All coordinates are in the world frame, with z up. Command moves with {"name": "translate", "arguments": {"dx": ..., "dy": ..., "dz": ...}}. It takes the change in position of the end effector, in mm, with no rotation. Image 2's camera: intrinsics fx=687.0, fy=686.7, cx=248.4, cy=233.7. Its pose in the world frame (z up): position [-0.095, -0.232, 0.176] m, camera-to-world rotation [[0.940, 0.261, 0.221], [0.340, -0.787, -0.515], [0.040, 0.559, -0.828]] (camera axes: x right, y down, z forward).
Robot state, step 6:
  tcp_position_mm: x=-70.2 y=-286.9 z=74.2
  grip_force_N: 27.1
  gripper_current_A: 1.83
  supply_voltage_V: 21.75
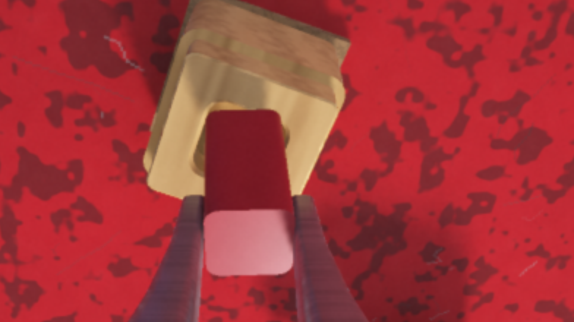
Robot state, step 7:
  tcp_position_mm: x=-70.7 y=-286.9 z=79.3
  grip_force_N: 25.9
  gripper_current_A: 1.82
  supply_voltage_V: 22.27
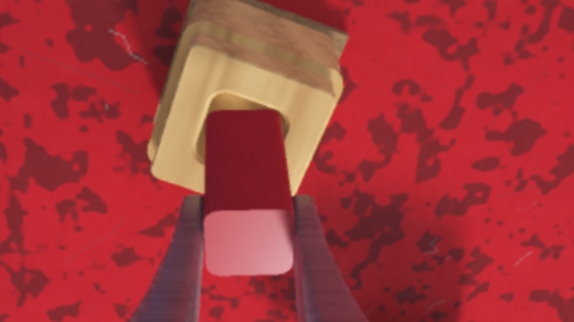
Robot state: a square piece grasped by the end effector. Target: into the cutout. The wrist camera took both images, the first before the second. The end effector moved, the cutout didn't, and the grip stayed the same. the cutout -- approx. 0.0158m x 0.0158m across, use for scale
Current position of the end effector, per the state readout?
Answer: x=-70.7 y=-286.9 z=79.3
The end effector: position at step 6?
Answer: x=-70.2 y=-286.9 z=74.2
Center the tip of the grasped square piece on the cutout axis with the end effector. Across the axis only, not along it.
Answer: {"name": "translate", "arguments": {"dx": 0.2, "dy": -4.3, "dz": 0.0}}
